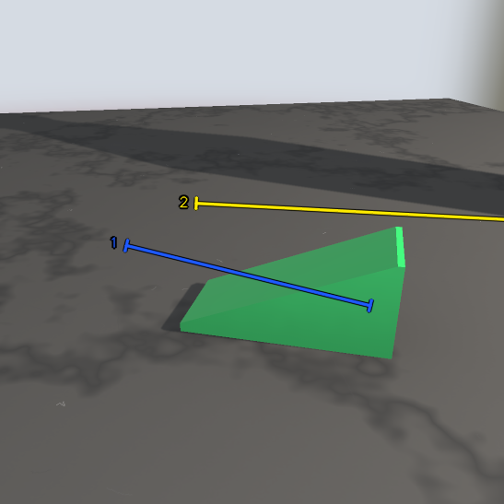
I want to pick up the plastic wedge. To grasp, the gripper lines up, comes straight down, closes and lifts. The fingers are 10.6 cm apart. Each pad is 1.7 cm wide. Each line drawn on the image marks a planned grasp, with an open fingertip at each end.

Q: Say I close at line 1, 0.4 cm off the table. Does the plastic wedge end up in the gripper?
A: No
